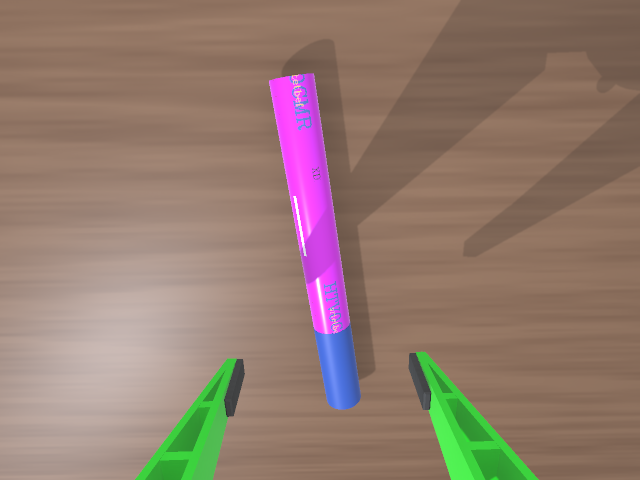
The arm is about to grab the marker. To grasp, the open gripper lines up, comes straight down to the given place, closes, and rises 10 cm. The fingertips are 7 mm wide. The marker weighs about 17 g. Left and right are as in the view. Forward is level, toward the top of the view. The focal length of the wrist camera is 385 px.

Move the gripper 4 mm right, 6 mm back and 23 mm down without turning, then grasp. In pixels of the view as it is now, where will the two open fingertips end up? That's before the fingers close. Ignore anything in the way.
(263, 342) and (403, 337)

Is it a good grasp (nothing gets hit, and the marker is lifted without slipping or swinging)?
No

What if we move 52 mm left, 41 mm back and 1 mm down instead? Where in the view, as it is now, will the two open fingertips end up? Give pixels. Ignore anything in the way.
(120, 451) and (268, 445)

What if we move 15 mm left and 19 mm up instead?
(185, 404) and (373, 398)
